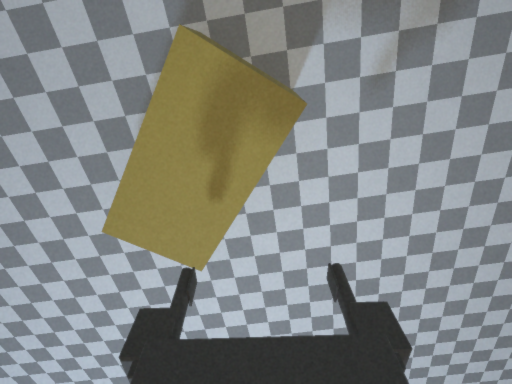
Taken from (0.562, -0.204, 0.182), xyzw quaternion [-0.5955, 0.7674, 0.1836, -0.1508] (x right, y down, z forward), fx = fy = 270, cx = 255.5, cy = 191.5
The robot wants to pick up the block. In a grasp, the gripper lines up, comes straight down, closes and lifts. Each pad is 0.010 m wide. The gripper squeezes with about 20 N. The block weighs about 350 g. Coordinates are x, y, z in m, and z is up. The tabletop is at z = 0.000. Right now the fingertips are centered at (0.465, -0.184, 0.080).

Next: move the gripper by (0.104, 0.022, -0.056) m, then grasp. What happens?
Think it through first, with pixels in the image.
Open fingertips: (106, 60) and (233, 56)
Their height above the table: 0.024 m
Way in: a finger hits the block at (229, 55).
Answer: A finger hits the block on the way in.

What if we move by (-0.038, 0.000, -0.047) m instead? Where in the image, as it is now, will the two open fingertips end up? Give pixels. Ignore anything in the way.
(226, 264) and (317, 261)

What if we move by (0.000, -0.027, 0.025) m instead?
(246, 306) and (407, 302)

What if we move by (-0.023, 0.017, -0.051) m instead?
(197, 250) and (290, 247)

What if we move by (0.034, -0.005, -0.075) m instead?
(206, 158) and (301, 155)
